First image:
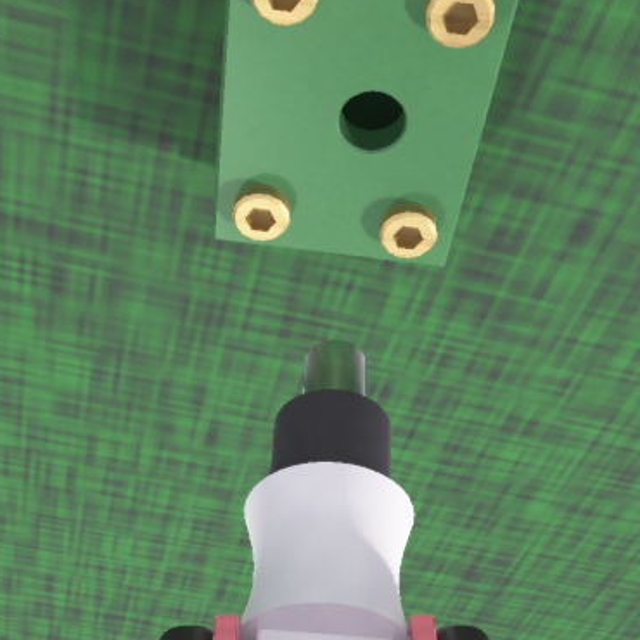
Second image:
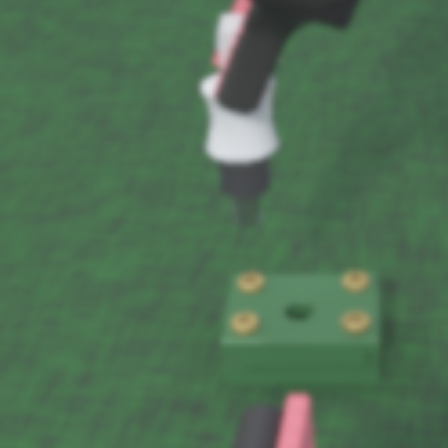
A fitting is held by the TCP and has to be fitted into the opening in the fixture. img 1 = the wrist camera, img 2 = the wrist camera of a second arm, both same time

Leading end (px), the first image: (335, 360)
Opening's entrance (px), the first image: (371, 122)
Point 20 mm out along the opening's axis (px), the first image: (369, 249)
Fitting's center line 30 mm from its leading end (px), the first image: (324, 608)
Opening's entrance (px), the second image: (299, 310)
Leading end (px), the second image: (248, 221)
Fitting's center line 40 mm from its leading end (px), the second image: (237, 60)
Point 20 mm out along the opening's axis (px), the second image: (295, 240)
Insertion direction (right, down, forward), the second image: [-0.03, 0.77, 0.63]
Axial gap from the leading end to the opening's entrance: 24.3 mm
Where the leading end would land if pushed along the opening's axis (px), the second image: (255, 307)
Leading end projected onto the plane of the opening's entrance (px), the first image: (341, 205)
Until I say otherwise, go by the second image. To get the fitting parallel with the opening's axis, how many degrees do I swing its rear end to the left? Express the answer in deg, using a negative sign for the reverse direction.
0
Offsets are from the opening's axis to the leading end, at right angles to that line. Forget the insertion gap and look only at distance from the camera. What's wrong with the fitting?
Too far from the camera.
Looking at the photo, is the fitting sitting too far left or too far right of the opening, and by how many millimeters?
Too far left, 10.7 mm
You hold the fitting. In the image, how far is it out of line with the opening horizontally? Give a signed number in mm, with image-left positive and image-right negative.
+10.7 mm
